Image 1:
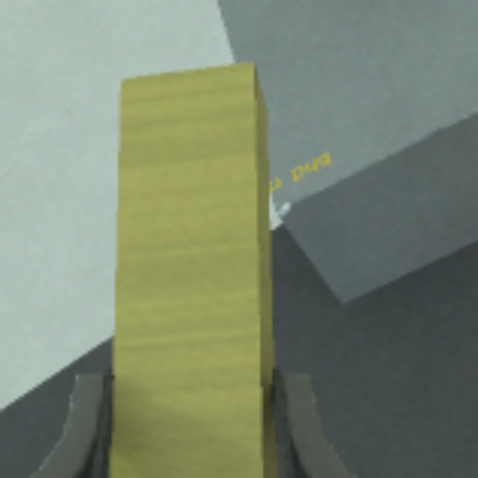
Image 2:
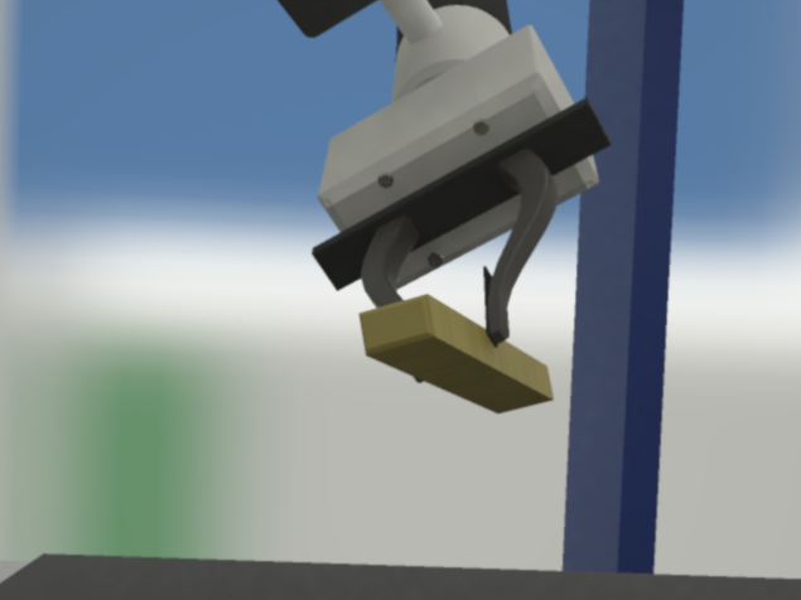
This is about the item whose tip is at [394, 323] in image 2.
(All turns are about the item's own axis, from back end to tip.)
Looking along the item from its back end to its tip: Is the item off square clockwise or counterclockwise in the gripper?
counterclockwise

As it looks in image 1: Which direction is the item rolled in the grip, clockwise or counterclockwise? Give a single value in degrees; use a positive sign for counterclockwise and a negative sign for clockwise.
12
